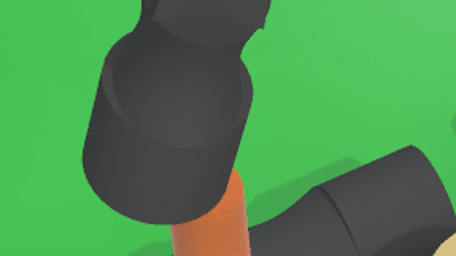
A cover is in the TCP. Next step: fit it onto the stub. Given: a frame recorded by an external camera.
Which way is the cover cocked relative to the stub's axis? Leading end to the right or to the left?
Left

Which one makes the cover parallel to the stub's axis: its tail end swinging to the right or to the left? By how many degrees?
Left, 14 degrees

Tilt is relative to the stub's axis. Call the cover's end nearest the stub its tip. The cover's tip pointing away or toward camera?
toward
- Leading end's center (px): (155, 166)
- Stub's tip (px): (204, 191)
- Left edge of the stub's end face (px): (165, 196)
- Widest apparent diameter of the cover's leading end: 148 px
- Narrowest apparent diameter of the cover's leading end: 115 px
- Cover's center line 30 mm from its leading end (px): (190, 35)
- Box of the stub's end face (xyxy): [165, 158, 243, 223]
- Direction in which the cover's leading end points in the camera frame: [-0.18, 0.55, 0.81]
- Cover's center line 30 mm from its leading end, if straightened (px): (138, 46)
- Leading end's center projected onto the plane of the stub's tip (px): (159, 193)
